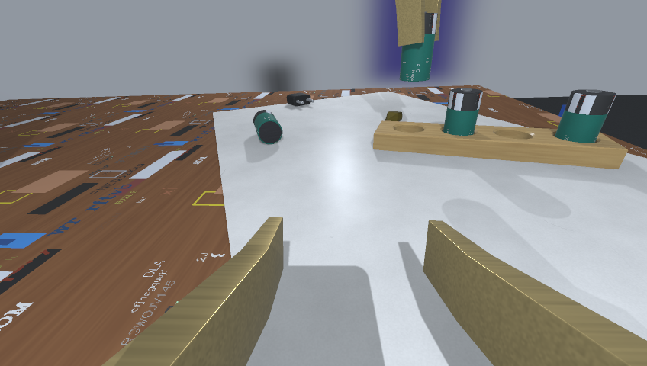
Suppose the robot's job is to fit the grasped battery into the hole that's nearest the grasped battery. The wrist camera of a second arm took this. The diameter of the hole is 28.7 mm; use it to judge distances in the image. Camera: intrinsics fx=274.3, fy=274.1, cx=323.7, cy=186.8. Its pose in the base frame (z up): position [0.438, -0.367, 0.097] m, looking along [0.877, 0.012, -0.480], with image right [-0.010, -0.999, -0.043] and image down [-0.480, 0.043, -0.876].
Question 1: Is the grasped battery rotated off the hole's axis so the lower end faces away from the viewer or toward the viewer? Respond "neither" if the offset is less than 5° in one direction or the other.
neither
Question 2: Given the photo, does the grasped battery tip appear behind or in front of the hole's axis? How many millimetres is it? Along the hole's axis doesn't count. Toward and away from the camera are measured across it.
Hard to tell from this view: probably between 11 mm in front and 4 mm behind. I'd look again from closer, or from another side.
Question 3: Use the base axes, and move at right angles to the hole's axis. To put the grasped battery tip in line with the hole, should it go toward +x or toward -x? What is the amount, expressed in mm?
Can't tell exactly from this view: probably between 3 mm -x and 8 mm +x. A closer look or another angle would help.
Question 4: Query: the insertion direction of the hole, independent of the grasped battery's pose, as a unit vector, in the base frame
[0.00, 0.00, -1.00]
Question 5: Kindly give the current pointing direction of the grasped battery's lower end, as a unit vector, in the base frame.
[0.00, -0.01, -1.00]
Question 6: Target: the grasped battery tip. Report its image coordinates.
(414, 79)
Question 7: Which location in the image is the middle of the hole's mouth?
(409, 127)
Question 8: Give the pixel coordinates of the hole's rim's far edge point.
(409, 123)
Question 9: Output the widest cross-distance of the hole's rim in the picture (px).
30
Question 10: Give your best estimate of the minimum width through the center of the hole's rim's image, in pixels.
8
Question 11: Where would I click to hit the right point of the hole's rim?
(424, 128)
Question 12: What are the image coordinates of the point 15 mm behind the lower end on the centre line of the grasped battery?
(416, 61)
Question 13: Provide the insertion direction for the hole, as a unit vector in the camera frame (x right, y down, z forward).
[0.04, 0.88, 0.48]
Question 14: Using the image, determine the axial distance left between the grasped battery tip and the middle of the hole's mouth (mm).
44
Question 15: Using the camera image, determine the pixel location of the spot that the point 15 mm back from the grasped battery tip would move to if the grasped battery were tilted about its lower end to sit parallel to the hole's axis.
(416, 61)
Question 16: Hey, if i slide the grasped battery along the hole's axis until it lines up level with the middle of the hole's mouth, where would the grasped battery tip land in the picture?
(409, 127)
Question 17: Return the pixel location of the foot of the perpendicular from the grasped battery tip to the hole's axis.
(414, 79)
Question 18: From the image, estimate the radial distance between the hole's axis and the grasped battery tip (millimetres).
0
